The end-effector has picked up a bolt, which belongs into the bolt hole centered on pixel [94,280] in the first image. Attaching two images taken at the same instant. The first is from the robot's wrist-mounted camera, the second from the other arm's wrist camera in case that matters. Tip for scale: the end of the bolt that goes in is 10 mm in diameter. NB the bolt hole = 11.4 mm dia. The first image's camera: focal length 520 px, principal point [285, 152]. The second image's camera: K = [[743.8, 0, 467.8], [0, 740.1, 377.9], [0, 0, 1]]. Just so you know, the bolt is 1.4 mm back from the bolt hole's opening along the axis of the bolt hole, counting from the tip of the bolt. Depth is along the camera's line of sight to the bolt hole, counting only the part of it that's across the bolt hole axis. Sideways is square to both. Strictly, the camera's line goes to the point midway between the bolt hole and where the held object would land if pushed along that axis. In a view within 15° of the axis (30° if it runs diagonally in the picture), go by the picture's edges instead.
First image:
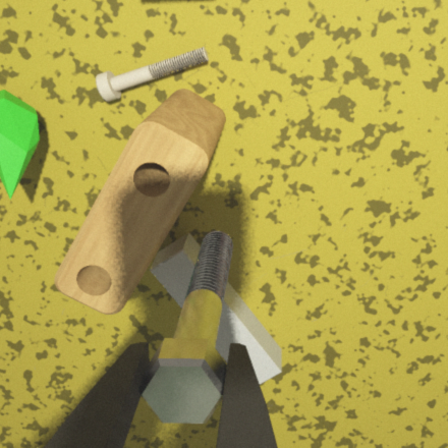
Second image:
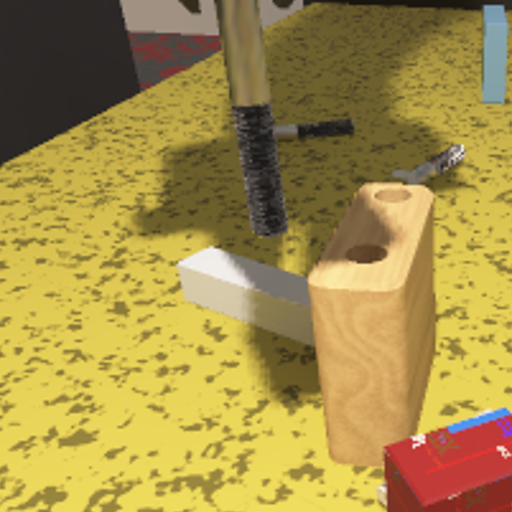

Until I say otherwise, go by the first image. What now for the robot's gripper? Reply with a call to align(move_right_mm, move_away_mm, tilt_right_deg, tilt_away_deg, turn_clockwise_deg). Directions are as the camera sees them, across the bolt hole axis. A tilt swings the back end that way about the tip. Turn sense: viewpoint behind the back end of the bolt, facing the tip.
align(-31.1, 30.1, 0, 0, 0)
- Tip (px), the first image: [217, 244]
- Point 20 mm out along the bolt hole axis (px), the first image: [70, 316]
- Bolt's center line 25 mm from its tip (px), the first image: [207, 285]
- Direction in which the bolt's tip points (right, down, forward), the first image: [-0.01, -0.29, 0.96]
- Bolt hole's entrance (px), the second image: [393, 195]
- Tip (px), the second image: [270, 230]
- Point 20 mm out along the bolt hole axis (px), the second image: [390, 129]
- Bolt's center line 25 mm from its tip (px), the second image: [256, 139]
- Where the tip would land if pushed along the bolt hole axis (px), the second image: [271, 235]
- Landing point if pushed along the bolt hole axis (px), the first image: [218, 242]
